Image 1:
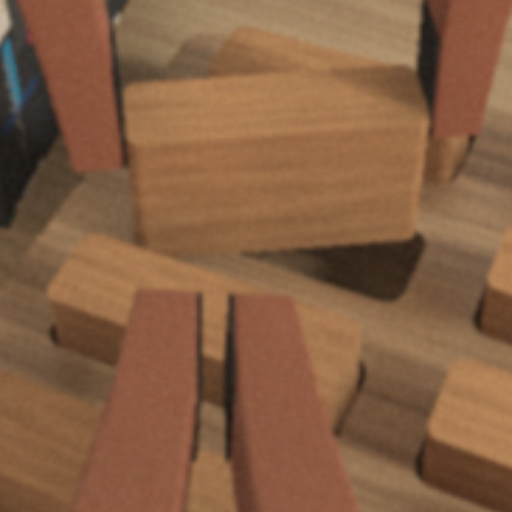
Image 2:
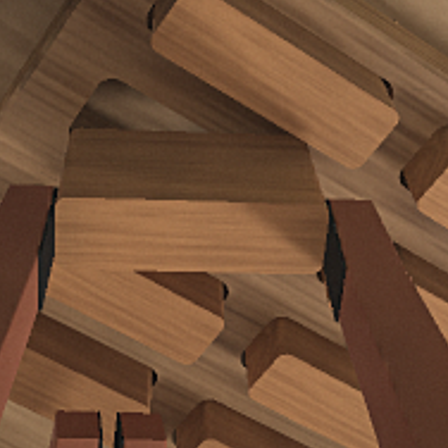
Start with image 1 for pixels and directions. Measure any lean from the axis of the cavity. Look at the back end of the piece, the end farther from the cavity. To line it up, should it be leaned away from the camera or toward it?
Toward it
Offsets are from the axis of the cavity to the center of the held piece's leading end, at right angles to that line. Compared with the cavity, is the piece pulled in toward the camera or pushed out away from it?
Pushed out
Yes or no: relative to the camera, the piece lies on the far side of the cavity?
Yes
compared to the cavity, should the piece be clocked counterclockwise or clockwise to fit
clockwise
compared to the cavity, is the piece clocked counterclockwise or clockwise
counterclockwise
